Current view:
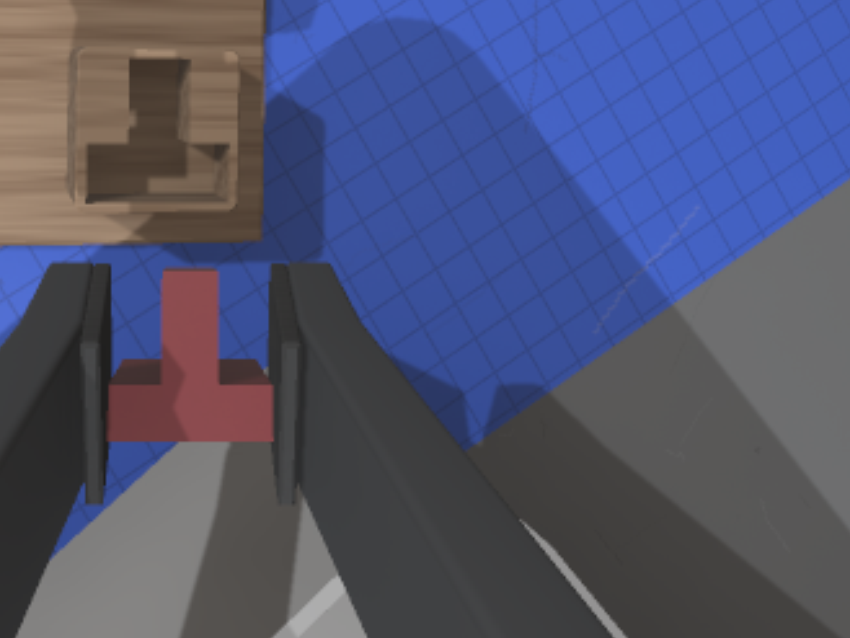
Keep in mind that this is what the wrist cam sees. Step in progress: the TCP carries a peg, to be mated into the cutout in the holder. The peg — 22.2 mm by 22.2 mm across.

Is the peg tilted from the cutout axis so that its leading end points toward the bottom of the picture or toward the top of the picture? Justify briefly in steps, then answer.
Leading end at (189, 334)
30 mm back along its center line: (190, 352)
If it were straight, that would be at (228, 390)
The difference has a component of 38.5 px toward the top of the picture
At about 7.19 px/mm, that's 38.5 / 7.19 = 5.4 mm
Its rear end leans asin(5.4 / 30) = 10° that way, so its leading end points toward the bottom of the picture
Answer: Down
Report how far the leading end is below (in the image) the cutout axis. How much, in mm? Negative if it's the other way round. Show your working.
Leading end at (189, 334), cutout at (159, 130)
Gap along the axis ≈ 8.7 mm
Pushed straight in, it lands at (180, 321)
Its miss has a component of 192.1 px toward the bottom of the picture
Scale that way ≈ 5.72 px/mm
Offset = 192.1 / 5.72 = 33.6 mm
Answer: 33.6
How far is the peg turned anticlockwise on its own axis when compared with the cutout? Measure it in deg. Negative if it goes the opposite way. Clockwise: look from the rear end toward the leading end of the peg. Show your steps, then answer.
Across its leading end, its midline runs from (123, 334) to (255, 334)
Matched to the cutout, that would run from (123, 334) to (255, 334)
So it's rolled about 0°
Answer: 0
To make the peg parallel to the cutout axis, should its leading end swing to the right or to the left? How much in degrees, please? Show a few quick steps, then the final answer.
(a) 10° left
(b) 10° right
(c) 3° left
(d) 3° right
Leading end at (189, 334)
30 mm back along its center line: (190, 352)
If it were straight, that would be at (228, 390)
The difference has a component of 37.3 px to the left
At about 7.01 px/mm, that's 37.3 / 7.01 = 5.3 mm
Its rear end leans asin(5.3 / 30) = 10° that way, so its leading end points to the right
Answer: a
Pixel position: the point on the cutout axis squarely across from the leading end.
(167, 134)
